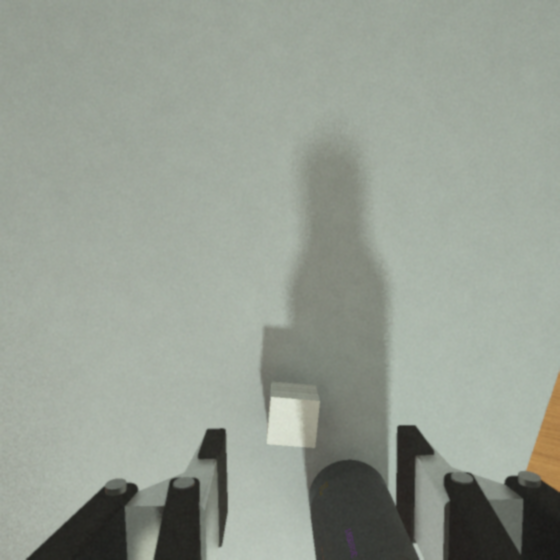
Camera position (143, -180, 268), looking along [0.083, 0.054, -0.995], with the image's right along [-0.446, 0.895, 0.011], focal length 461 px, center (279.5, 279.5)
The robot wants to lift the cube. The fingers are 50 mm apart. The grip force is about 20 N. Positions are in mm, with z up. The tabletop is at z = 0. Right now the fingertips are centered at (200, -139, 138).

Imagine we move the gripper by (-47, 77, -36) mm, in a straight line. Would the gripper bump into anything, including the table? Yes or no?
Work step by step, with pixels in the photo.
Path of the gripper's tip: (311, 468) to (542, 399)
Height above the table: 138 mm to 102 mm
Nothing is in the way.
Answer: No
